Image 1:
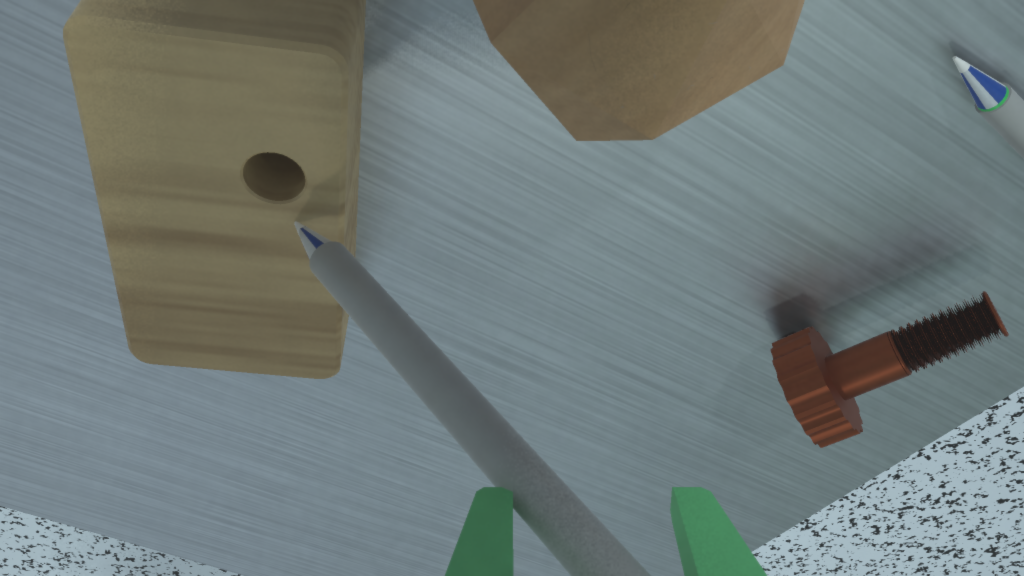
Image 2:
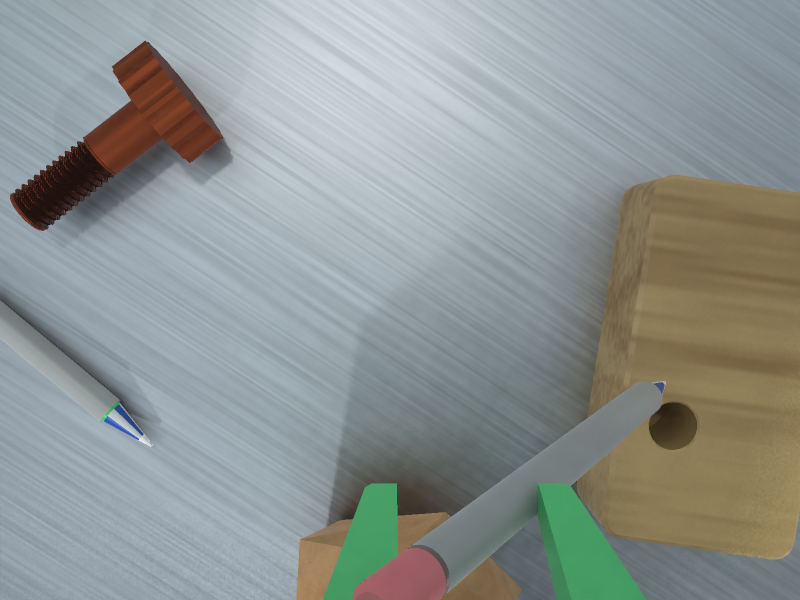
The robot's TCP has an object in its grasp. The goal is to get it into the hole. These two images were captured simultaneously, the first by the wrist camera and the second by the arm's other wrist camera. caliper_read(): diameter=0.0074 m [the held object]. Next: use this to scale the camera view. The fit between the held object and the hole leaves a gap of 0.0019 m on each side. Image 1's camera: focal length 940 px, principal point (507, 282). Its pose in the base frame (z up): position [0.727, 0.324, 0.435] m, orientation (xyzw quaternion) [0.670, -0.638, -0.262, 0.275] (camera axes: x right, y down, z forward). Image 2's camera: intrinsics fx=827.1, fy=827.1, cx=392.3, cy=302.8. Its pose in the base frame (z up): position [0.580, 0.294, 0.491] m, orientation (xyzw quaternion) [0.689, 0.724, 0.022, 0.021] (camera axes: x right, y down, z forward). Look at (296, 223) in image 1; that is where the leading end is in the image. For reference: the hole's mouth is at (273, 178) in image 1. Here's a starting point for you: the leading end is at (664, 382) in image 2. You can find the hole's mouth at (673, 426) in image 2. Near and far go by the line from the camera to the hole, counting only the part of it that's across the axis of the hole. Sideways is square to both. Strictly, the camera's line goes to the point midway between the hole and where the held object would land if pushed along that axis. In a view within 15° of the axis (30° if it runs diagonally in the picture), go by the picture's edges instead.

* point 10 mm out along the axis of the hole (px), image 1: (263, 214)
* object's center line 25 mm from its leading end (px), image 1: (355, 289)
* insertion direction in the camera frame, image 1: [0.00, -0.70, 0.71]
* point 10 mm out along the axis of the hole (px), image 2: (689, 436)
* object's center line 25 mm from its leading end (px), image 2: (629, 410)
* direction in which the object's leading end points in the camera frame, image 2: [0.56, -0.15, 0.81]
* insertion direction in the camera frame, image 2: [0.00, -0.06, 1.00]
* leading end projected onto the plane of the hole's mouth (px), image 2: (664, 382)
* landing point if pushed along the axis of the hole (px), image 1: (296, 221)

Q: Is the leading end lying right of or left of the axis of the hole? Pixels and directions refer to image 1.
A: right

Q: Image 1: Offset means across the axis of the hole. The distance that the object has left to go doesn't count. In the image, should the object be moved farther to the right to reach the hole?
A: No

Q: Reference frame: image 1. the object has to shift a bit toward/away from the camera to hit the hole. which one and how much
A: toward, 9 mm

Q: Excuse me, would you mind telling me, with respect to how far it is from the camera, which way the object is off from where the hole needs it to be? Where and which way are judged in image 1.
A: Too far from the camera

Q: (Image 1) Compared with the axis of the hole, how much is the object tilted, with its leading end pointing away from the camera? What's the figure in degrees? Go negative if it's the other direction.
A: 20

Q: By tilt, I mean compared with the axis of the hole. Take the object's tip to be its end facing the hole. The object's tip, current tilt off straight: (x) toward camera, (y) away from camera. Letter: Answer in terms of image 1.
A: y

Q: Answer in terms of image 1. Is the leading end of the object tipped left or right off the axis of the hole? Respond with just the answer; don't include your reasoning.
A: left

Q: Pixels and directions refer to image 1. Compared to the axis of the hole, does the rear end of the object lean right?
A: yes
